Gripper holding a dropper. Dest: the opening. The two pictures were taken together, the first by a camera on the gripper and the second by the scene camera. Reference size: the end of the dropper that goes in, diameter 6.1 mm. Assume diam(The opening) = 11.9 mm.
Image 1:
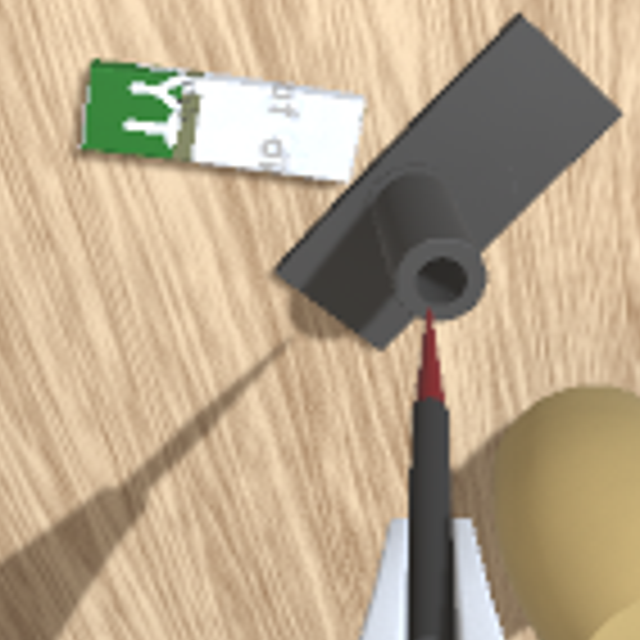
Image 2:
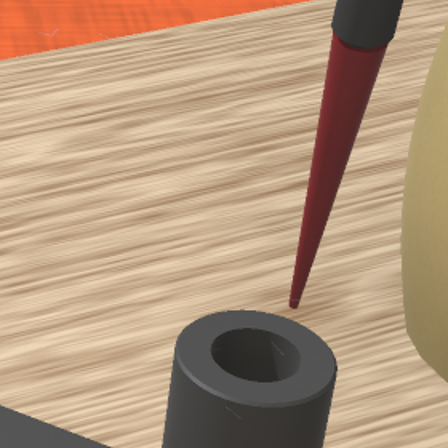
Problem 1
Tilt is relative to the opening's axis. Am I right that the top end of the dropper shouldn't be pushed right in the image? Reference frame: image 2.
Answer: Yes
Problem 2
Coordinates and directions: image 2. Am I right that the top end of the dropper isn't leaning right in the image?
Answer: No
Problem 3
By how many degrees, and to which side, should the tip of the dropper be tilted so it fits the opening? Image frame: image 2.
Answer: 3° to the right
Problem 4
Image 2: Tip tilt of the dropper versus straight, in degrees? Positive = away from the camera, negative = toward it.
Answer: +8°
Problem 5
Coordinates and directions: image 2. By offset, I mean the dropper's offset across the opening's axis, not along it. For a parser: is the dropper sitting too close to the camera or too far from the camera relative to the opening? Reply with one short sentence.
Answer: It is too close to the camera.
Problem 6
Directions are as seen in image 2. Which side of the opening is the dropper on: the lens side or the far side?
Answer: the lens side
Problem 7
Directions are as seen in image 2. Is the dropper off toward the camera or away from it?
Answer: toward
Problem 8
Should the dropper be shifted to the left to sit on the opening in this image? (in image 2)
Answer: Yes
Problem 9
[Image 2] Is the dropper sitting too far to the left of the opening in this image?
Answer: No
